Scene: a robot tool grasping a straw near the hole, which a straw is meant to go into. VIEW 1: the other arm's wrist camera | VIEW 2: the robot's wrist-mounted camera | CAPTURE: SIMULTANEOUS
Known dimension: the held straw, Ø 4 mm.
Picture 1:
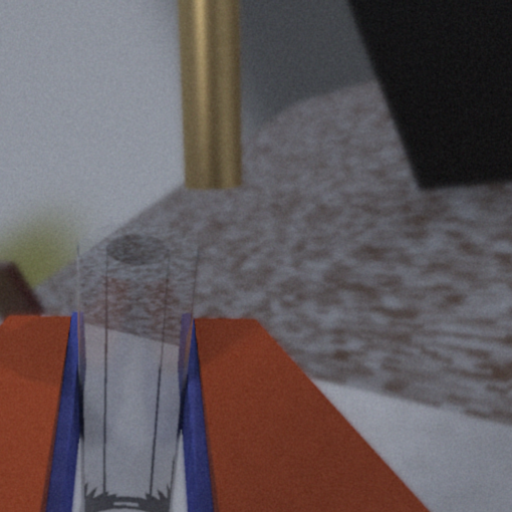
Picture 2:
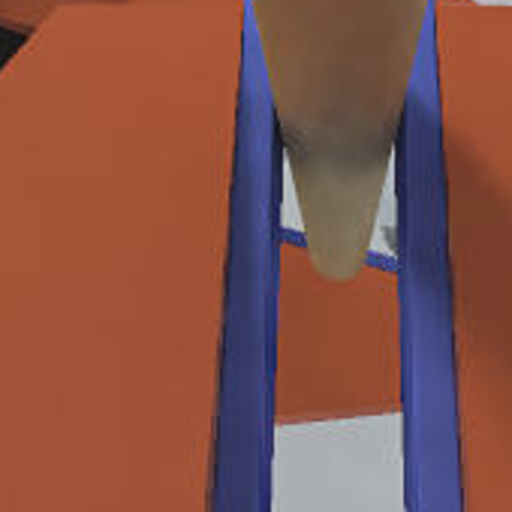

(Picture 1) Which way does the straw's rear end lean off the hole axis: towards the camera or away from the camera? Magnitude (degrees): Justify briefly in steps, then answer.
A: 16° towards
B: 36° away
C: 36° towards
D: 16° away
If it were straight, the straw would be seen about 68° from end-on
It's seen about 84° from end-on
Its rear end leans 84 - 68 = 16° away from the camera, so its tip points towards the camera
Answer: D

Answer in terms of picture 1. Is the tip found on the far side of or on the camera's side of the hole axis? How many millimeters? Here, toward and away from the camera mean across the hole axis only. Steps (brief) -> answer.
Picture 1: tip at (213, 186), hole at (138, 249)
Picture 2: tip at (338, 251), hole at (441, 205)
Let g be the gap along the axis, d the offset away from picture 1's camera, and s the offset to the right in picture 1
s ≈ 5.3 mm
In picture 1 it looks 4.6 mm out along the axis: 0.88 g + 0.48 d - 0.03 s = 4.6
In picture 2 it looks 6.1 mm out along the axis: 0.27 g - 0.96 d + 0.06 s = 6.1
Solving: g = 7.5 mm, d = -3.9 mm
Answer: 3.9 mm to the camera's side

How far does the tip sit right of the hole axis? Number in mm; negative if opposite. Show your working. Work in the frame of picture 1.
Tip at (213, 186), hole at (138, 249)
Gap along the axis ≈ 7.6 mm
Pushed straight in, it lands at (203, 279)
Its miss has a component of 66.8 px right
Scale that way ≈ 12.68 px/mm
Offset = 66.8 / 12.68 = 5.3 mm
Answer: 5.3

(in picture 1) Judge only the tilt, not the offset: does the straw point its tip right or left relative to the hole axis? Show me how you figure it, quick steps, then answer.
Tip at (213, 186)
10 mm back along its center line: (209, 33)
If it were straight, that would be at (230, 34)
The difference has a component of 18.9 px left
At about 15.84 px/mm, that's 18.9 / 15.84 = 1.2 mm
Its rear end leans asin(1.2 / 10) = 7° that way, so its tip points right
Answer: Right
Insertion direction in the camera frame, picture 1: [-0.04, 0.86, 0.51]
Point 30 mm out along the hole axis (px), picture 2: (309, 167)
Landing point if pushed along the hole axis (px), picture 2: (370, 256)

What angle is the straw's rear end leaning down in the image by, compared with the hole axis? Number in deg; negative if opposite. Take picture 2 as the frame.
-5

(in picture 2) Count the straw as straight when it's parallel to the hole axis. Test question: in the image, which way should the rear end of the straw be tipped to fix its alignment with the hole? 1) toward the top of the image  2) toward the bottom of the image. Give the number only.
2

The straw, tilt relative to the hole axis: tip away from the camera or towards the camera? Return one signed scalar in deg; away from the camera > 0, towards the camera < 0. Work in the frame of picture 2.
17

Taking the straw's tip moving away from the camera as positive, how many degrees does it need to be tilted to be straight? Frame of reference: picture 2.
-17°
